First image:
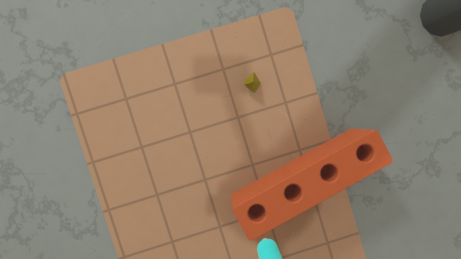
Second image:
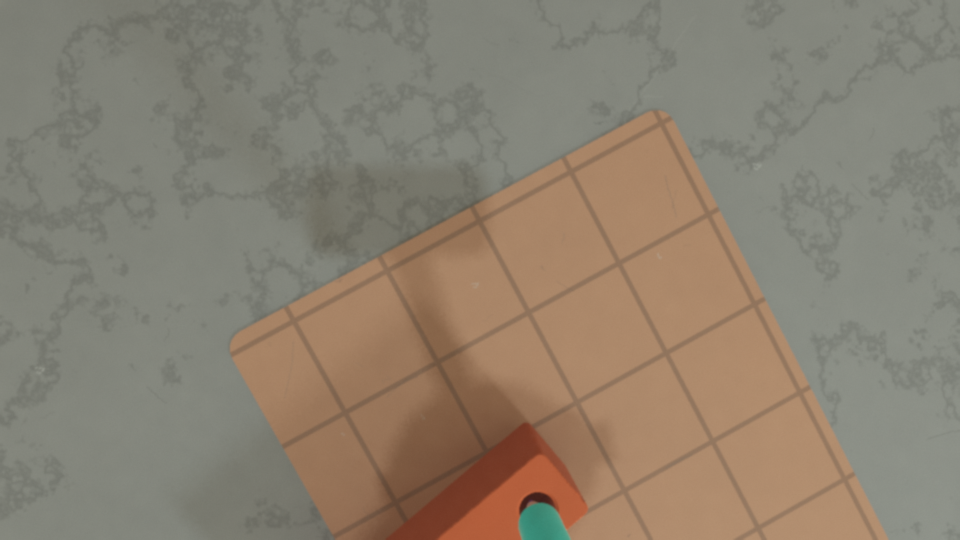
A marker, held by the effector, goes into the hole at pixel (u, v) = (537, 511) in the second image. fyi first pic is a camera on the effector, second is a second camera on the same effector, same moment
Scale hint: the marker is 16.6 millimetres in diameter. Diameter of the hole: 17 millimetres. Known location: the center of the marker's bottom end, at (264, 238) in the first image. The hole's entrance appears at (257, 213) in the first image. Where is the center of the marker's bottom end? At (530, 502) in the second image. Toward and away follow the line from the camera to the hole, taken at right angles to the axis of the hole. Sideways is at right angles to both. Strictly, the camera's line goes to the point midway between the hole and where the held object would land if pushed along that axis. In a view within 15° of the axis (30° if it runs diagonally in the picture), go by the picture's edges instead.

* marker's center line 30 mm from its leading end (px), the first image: (269, 254)
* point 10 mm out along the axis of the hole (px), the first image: (258, 217)
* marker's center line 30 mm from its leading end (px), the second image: (544, 535)
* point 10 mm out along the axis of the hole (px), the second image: (541, 521)
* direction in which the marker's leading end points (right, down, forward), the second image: [-0.08, -0.03, 1.00]
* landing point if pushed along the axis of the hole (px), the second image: (524, 481)
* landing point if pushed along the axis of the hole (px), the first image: (260, 228)
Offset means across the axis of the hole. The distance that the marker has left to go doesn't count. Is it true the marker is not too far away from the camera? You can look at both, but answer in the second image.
Yes
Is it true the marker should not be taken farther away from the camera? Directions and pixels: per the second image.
No
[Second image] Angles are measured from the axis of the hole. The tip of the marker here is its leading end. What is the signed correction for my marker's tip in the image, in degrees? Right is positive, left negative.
1.6°
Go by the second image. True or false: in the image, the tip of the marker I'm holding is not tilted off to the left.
False
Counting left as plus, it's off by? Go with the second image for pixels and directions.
1.6 mm
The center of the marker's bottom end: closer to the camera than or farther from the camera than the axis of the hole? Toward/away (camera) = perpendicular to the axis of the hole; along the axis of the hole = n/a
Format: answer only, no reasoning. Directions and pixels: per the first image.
farther
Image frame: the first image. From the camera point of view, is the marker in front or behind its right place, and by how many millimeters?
Behind, 15.1 mm
